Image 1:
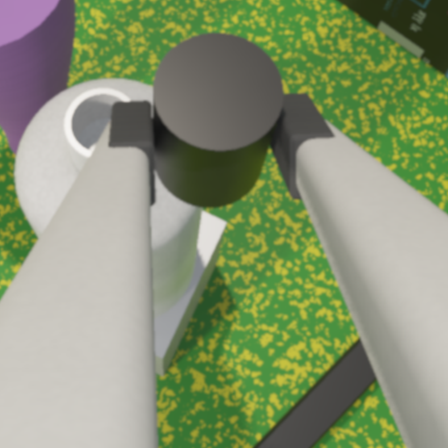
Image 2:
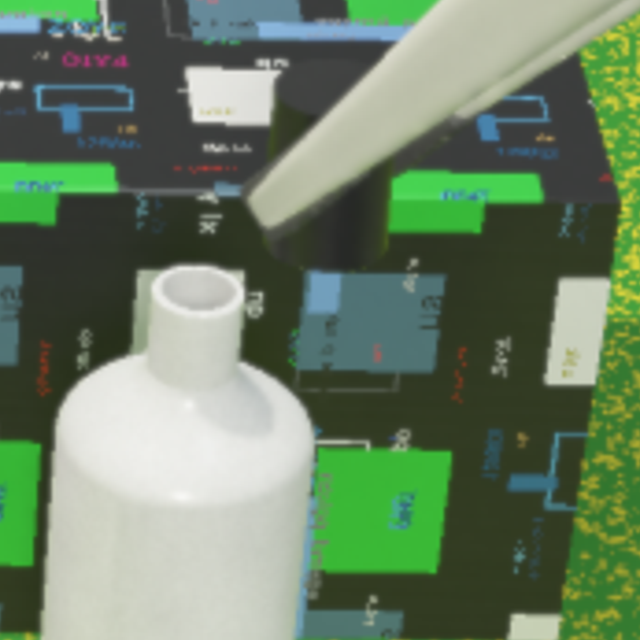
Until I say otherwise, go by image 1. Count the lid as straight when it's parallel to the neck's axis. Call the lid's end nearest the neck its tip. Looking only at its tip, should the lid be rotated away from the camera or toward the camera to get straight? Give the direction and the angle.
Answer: Away from the camera, 3°
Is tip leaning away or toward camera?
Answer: toward
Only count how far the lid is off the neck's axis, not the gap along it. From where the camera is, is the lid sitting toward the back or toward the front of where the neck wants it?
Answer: front
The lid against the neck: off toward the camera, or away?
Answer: toward the camera
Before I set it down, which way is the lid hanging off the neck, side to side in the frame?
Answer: Right
